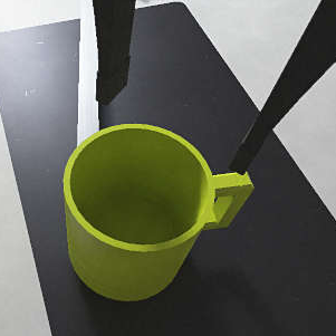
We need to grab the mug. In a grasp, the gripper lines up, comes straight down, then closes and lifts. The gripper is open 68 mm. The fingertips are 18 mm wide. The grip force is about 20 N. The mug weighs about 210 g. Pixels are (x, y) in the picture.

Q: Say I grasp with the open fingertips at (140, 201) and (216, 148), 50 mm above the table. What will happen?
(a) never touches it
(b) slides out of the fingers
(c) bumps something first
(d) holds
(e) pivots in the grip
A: d
